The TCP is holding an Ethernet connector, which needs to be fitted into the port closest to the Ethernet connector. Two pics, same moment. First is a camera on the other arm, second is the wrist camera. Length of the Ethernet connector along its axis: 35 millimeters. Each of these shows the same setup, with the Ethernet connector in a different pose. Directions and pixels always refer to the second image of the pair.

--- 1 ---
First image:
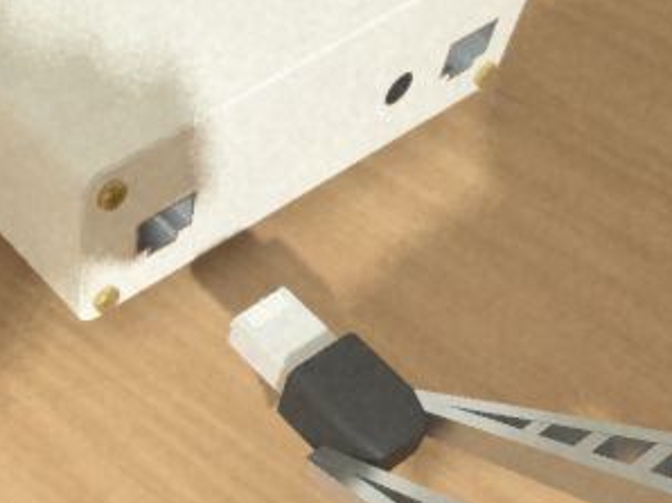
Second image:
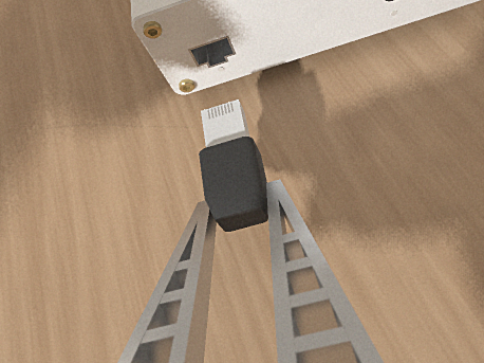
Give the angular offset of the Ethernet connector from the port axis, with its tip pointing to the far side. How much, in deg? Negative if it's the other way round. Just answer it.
0.0
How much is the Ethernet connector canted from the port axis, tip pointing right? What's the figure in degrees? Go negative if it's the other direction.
0.0
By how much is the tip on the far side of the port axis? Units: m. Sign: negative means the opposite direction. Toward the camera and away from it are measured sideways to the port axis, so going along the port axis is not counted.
0.0000
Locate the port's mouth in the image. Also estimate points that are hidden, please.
[212, 51]
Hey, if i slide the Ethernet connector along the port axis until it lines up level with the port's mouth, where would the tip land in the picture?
[212, 51]
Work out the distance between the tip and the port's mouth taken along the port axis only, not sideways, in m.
0.0249 m

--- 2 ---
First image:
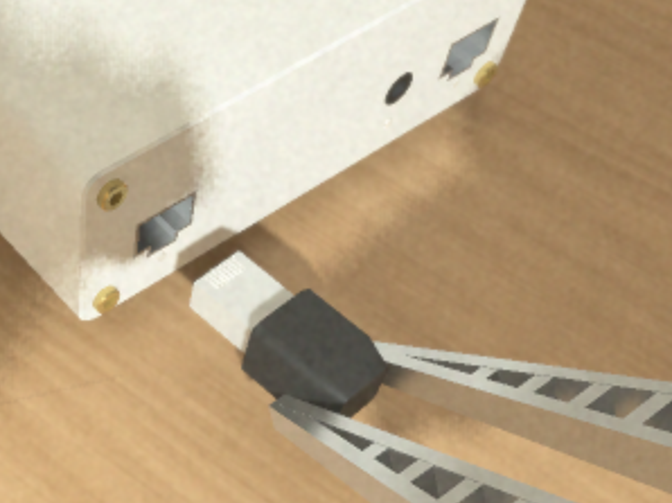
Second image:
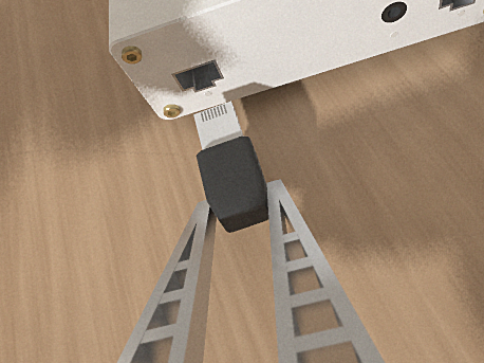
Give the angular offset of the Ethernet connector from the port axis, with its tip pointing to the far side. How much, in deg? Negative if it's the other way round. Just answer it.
1.4
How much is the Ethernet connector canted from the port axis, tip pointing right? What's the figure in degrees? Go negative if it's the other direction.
-5.1
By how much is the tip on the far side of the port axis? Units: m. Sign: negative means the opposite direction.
0.0042
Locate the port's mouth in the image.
[198, 76]
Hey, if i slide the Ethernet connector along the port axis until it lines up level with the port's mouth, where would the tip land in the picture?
[210, 83]
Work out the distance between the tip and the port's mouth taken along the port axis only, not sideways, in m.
0.0119 m

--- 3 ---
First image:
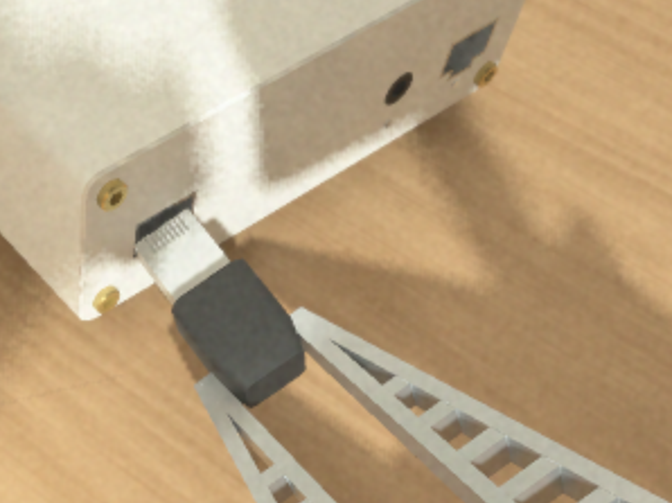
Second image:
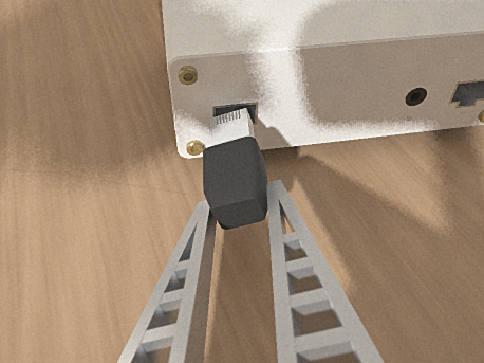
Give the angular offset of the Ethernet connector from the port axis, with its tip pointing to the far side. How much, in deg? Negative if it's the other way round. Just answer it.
-2.0
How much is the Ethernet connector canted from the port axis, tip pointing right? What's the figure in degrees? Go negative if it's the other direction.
6.0
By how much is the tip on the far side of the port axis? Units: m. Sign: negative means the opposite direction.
0.0002
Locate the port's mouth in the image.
[235, 115]
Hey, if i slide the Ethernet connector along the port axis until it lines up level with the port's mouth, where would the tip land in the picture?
[230, 117]
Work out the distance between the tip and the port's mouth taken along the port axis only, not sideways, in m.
0.0015 m

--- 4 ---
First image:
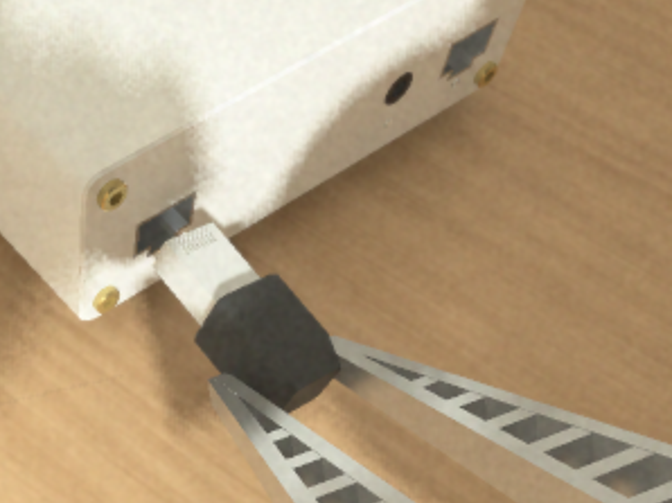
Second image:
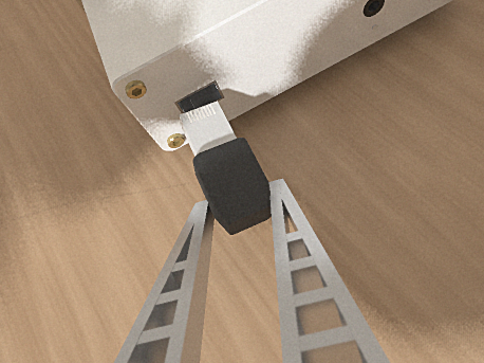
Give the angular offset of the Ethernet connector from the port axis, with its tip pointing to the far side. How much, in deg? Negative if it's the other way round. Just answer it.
-8.4
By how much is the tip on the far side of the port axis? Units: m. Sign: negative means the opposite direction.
-0.0024
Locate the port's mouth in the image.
[200, 99]
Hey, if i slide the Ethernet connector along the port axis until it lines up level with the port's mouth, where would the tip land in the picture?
[191, 98]
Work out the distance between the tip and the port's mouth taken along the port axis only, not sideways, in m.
0.0068 m

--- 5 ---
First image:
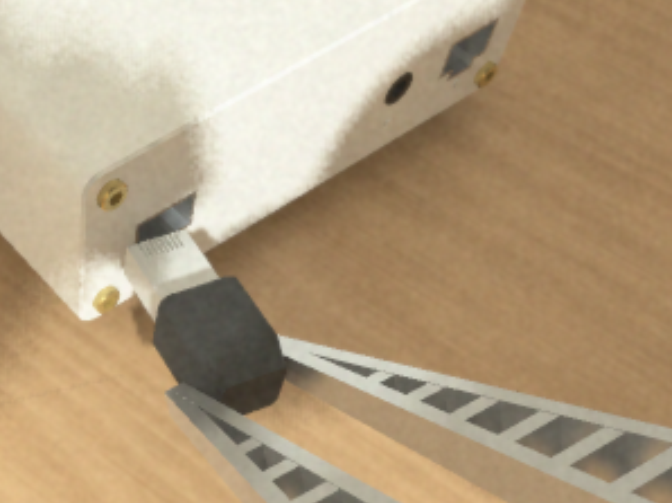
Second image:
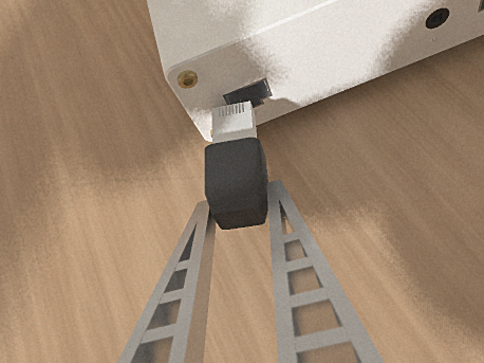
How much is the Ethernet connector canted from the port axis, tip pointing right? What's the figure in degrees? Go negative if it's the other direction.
12.0
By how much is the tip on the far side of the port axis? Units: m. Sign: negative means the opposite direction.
0.0000
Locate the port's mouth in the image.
[248, 95]
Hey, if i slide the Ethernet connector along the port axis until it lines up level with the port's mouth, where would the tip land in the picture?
[230, 101]
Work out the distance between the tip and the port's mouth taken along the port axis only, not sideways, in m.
0.0037 m
